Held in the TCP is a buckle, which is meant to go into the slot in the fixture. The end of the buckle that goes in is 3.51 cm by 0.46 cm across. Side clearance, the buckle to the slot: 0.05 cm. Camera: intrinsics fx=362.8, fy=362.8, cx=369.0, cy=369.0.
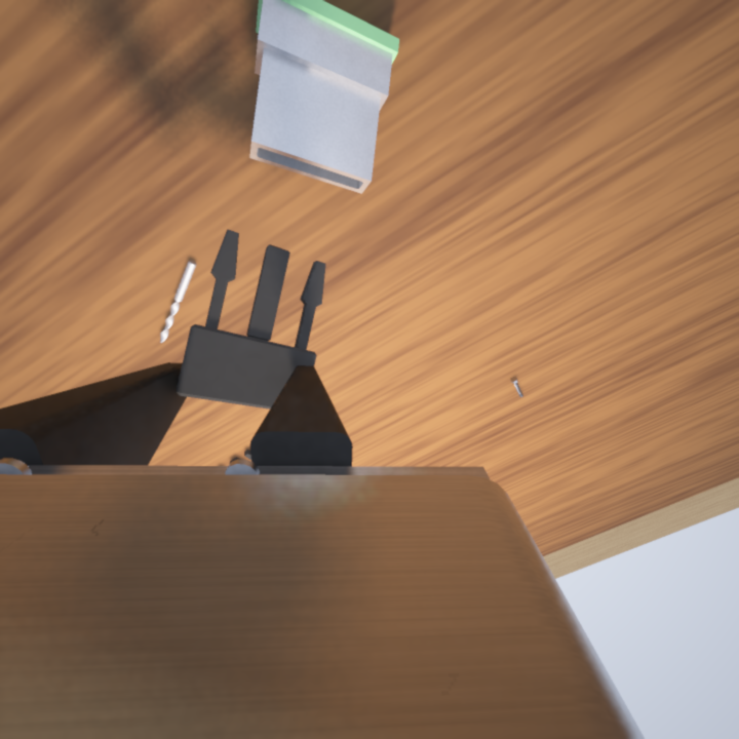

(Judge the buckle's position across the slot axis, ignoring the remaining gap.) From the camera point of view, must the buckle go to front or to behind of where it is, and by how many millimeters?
To behind, 4 mm

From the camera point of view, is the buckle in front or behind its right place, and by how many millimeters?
In front, 4 mm

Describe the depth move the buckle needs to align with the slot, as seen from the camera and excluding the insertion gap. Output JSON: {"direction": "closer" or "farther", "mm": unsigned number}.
{"direction": "farther", "mm": 4}

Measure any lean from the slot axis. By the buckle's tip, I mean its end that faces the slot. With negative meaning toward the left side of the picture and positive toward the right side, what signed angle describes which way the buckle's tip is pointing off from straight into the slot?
+6°

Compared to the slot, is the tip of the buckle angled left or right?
Right.

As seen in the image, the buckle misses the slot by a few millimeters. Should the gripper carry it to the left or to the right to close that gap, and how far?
To the right, 8 mm

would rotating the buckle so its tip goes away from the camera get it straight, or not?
yes
